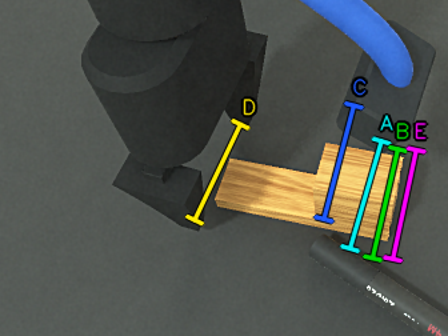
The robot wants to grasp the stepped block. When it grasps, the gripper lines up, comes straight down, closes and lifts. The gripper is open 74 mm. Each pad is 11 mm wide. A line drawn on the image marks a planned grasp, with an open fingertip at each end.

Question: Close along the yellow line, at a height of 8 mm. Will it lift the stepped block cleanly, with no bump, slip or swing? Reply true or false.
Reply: false
